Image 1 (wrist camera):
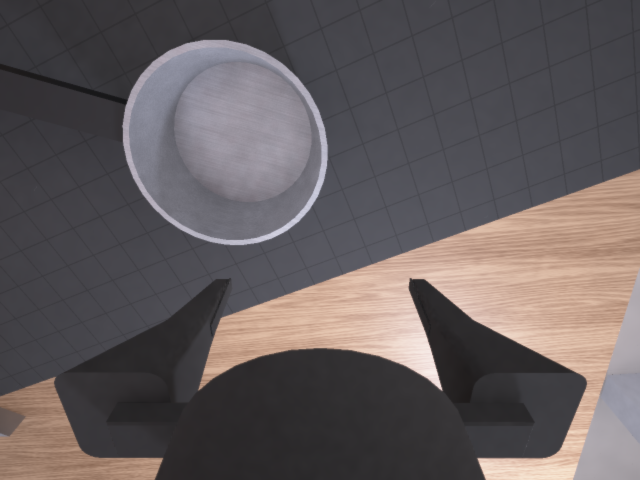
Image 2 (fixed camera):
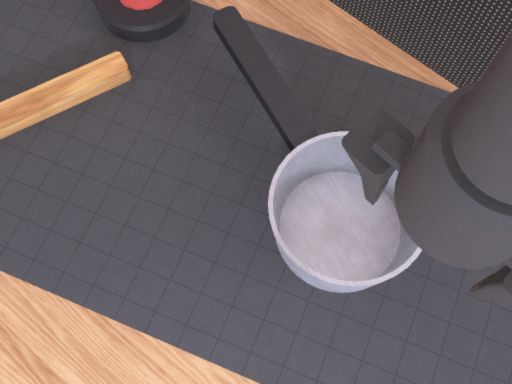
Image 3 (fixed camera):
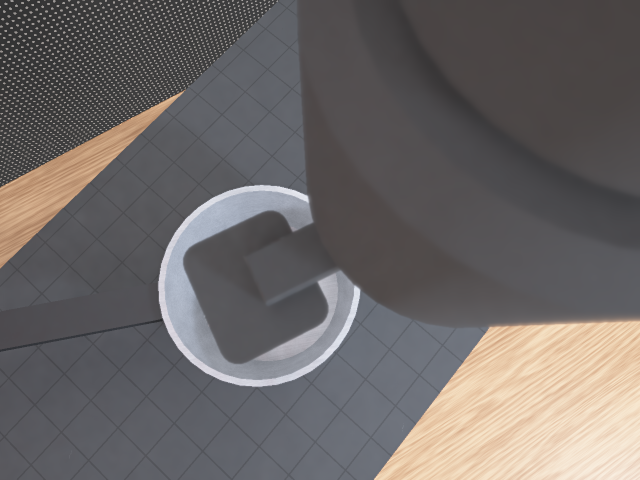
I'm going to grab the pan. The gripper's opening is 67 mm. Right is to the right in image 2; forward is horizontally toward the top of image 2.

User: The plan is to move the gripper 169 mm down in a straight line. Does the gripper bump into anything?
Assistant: Yes
